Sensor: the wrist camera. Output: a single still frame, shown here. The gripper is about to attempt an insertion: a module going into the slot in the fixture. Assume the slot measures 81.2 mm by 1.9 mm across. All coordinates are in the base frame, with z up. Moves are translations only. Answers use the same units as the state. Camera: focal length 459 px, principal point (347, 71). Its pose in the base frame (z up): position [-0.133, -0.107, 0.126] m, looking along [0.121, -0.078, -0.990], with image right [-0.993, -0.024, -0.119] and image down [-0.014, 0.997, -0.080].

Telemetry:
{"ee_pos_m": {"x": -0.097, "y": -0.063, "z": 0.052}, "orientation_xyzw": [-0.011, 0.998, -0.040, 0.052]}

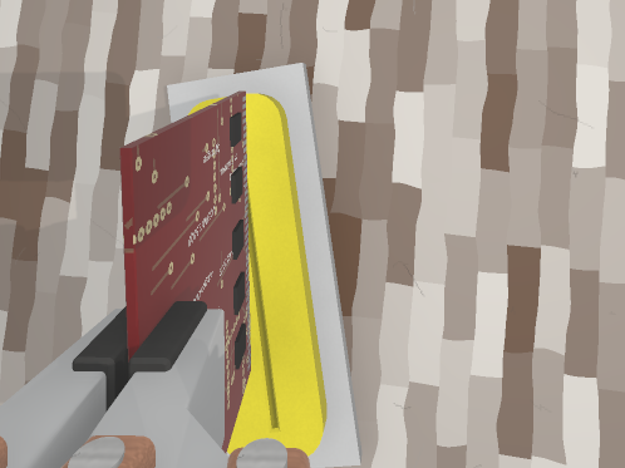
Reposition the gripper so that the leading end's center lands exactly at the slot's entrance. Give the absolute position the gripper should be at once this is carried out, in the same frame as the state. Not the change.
{"x": -0.098, "y": -0.046, "z": 0.044}
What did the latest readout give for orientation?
[-0.011, 0.998, -0.040, 0.052]
